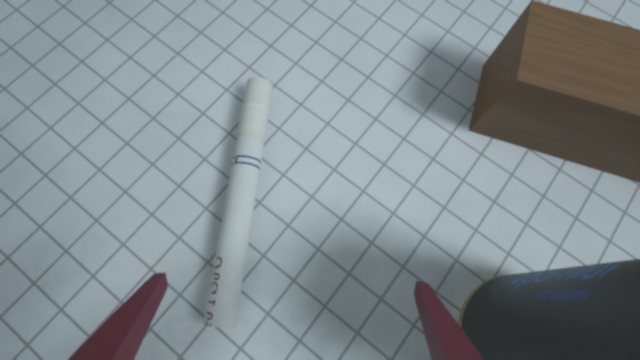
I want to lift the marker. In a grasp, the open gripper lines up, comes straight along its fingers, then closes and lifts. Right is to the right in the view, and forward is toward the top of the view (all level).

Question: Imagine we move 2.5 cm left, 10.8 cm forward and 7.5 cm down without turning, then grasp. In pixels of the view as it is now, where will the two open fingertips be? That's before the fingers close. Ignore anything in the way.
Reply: (192, 98) and (324, 104)

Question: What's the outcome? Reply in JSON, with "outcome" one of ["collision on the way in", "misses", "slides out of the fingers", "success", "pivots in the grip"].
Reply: {"outcome": "success"}
